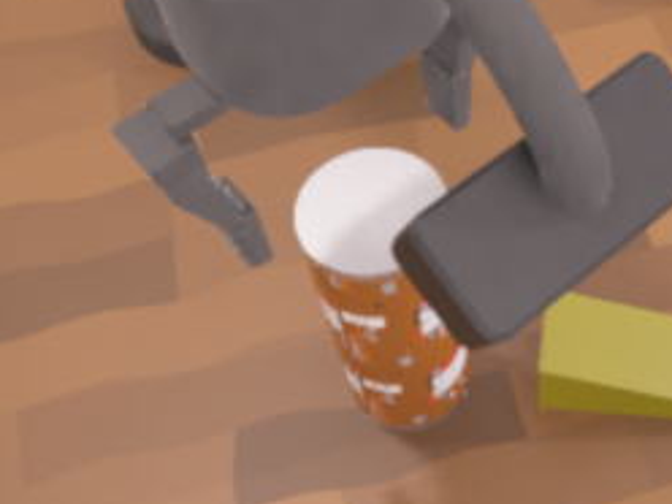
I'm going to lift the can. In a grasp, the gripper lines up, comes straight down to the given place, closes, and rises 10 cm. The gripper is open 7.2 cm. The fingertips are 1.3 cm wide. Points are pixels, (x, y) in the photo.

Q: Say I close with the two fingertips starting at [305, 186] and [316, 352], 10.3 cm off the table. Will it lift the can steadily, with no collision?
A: No.
